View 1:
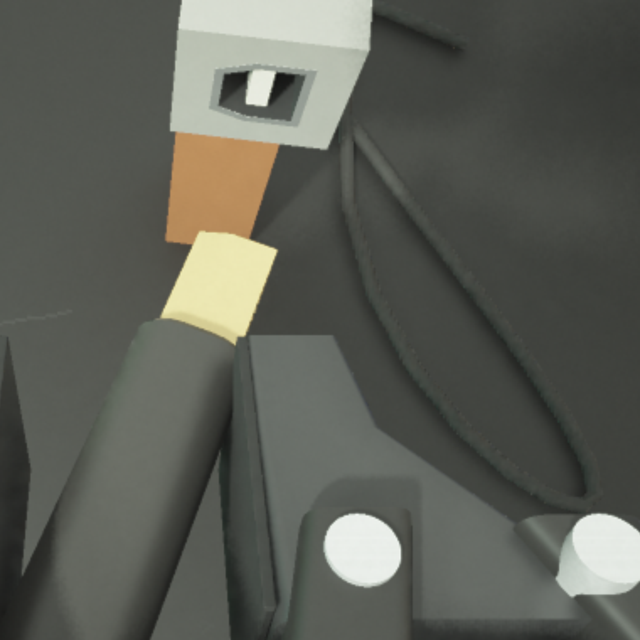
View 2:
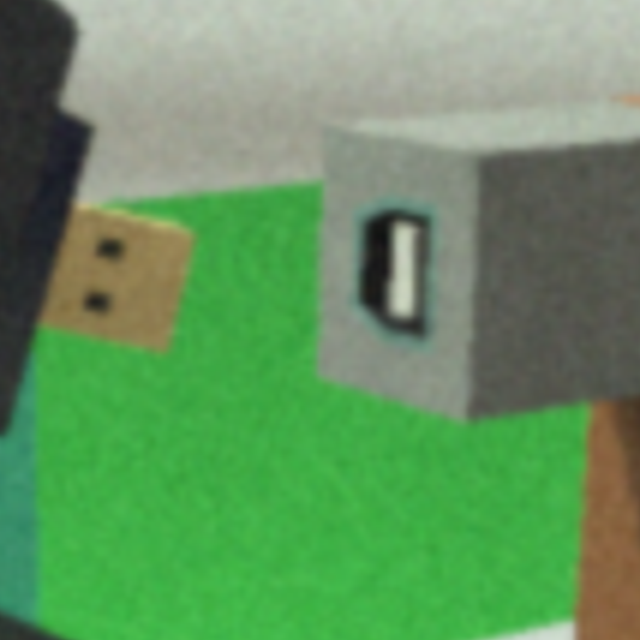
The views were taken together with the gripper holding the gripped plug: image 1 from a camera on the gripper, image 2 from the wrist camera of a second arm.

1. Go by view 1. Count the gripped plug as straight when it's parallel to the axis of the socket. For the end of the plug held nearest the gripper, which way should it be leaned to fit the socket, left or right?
right

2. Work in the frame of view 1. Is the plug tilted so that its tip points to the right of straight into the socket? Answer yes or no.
yes

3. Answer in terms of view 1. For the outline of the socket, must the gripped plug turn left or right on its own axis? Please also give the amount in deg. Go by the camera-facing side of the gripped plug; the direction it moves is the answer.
0°

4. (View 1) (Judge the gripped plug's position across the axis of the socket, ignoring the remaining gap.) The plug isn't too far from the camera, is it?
No, it isn't.

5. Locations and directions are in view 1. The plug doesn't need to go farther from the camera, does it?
Yes, it does.

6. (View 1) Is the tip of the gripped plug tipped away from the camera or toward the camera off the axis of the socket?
away

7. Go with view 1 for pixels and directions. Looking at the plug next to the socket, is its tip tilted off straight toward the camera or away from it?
Its tip is tilted off away from the camera.

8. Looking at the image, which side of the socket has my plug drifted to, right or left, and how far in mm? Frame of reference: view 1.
Left, 1.0 mm

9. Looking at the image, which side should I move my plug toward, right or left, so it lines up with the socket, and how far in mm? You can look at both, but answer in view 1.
Right, 1.0 mm

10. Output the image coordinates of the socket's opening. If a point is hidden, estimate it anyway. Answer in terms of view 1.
(259, 94)

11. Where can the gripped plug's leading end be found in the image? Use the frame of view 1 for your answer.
(232, 260)

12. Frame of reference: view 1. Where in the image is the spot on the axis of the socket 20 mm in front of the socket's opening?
(241, 276)

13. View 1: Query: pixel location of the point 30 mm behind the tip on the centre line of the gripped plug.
(113, 547)

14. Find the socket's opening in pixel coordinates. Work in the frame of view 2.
(394, 271)

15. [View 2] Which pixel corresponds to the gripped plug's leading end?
(165, 285)

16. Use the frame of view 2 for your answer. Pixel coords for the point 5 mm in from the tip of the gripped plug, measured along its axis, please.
(97, 270)

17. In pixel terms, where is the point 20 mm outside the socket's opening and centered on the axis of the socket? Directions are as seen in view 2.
(158, 299)

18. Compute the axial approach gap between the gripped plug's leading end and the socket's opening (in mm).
18.8 mm

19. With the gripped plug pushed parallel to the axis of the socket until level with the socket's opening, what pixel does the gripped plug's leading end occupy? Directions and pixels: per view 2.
(385, 260)

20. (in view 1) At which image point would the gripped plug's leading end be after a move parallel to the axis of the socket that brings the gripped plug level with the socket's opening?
(250, 90)

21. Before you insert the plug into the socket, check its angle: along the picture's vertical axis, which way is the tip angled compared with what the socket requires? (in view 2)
Down

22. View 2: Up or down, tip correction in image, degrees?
Up 18°
